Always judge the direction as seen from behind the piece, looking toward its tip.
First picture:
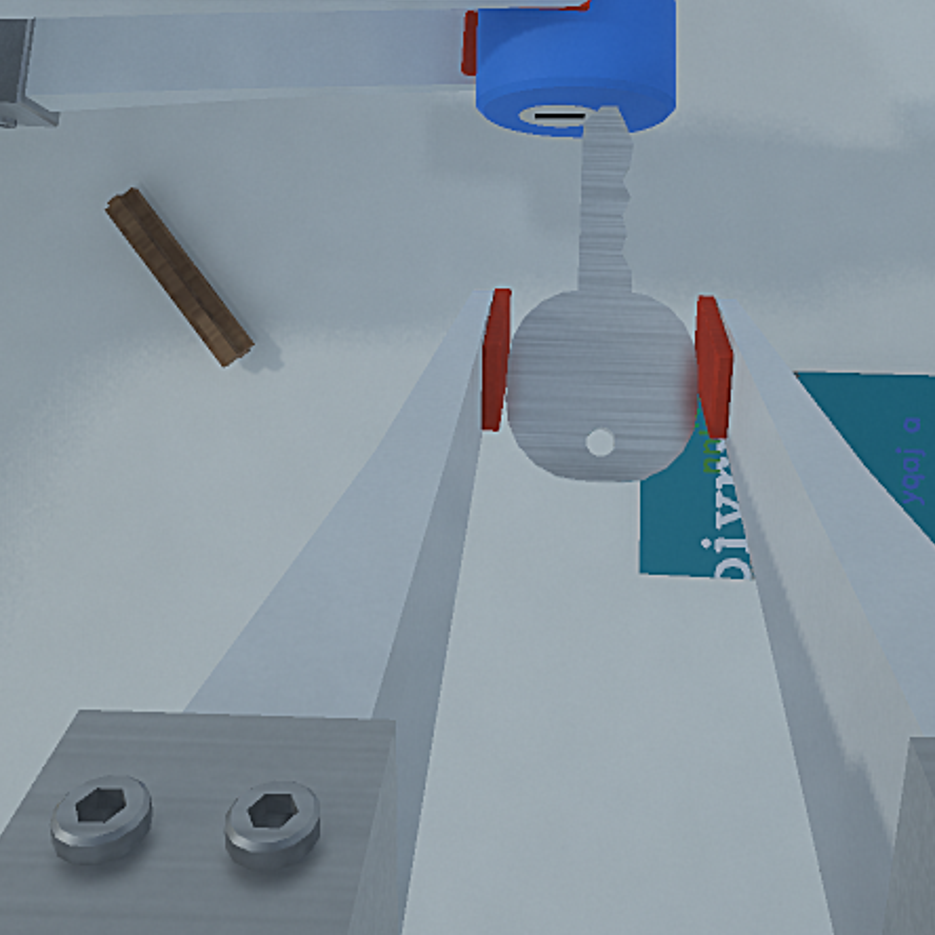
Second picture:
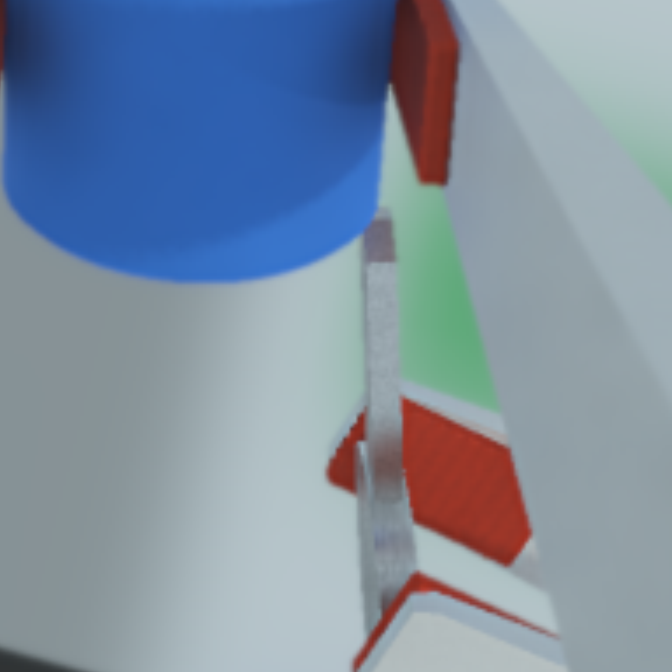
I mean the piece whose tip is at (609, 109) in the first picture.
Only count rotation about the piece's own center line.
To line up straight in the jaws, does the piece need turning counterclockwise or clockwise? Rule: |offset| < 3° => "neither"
neither
